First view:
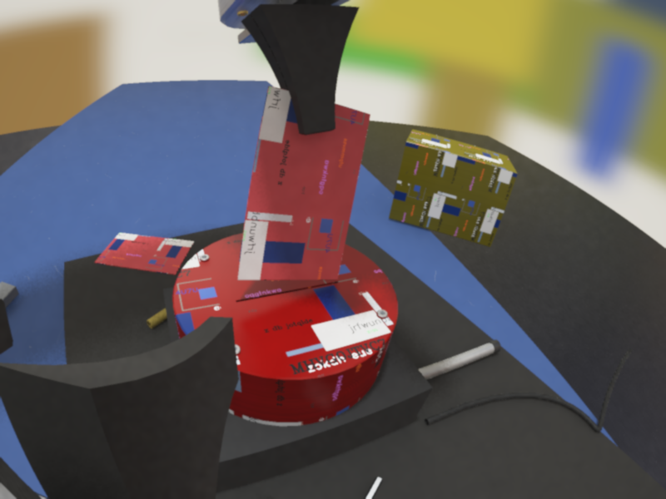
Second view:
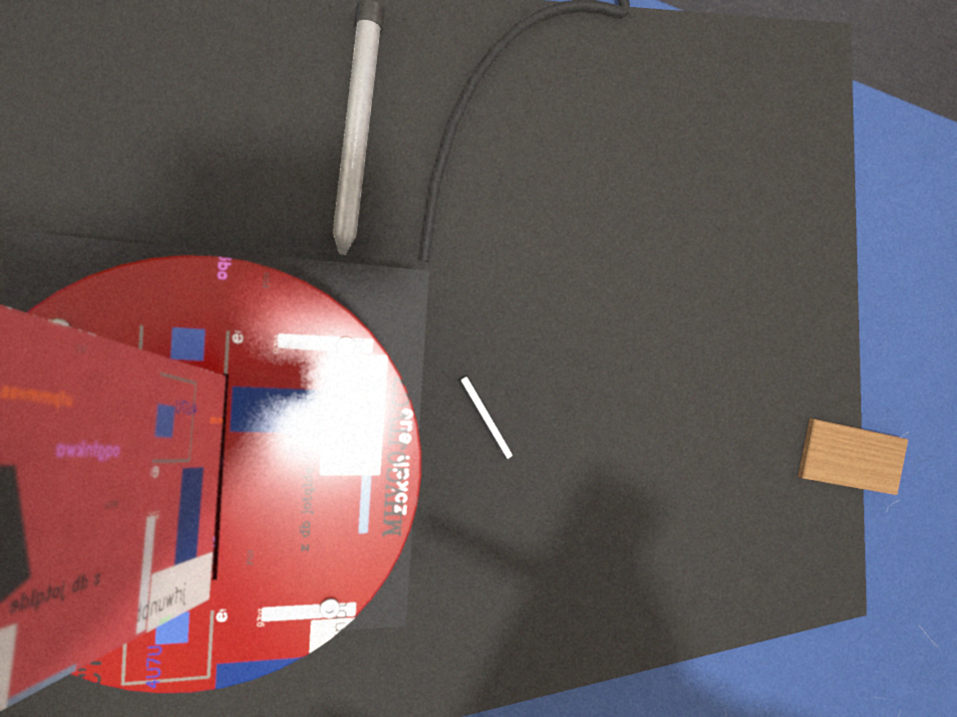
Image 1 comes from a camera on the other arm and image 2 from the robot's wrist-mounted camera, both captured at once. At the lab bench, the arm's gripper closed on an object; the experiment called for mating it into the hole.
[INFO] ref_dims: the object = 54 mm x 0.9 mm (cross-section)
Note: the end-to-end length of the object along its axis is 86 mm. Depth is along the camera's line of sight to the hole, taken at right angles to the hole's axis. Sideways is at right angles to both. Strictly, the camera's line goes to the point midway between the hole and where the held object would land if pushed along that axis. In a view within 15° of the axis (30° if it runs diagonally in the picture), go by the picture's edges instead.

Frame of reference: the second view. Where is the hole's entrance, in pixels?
[220, 477]
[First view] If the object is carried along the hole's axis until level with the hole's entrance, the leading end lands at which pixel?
[289, 291]
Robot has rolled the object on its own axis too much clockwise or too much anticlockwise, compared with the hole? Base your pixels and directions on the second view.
anticlockwise
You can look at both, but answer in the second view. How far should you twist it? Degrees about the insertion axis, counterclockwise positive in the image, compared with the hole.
-2
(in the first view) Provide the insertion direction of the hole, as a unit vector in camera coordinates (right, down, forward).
[-0.14, 0.83, 0.54]
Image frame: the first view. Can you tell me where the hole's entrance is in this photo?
[289, 291]
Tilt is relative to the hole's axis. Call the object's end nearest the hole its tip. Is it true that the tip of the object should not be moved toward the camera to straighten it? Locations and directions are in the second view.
No
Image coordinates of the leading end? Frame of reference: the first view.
[290, 279]
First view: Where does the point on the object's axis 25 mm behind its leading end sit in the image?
[299, 229]
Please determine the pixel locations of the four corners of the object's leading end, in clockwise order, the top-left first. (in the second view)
[221, 381], [225, 381], [209, 592], [206, 592]
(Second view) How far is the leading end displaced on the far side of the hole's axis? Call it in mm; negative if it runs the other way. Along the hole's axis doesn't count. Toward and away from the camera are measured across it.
-0.1
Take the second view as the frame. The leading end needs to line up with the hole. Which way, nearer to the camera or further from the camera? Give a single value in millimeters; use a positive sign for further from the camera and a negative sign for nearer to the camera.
+0.1
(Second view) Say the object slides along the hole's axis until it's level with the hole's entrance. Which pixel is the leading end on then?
[220, 476]
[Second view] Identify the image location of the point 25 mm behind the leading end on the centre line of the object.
[163, 489]
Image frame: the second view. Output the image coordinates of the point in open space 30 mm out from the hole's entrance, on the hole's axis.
[198, 512]
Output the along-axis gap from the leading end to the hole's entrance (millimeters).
7.3
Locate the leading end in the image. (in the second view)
[216, 484]
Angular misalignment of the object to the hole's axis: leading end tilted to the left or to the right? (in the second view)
Right
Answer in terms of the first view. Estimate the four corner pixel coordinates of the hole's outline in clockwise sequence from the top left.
[237, 300], [335, 281], [336, 283], [238, 301]
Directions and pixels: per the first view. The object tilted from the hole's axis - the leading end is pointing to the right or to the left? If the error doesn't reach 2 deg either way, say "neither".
Left
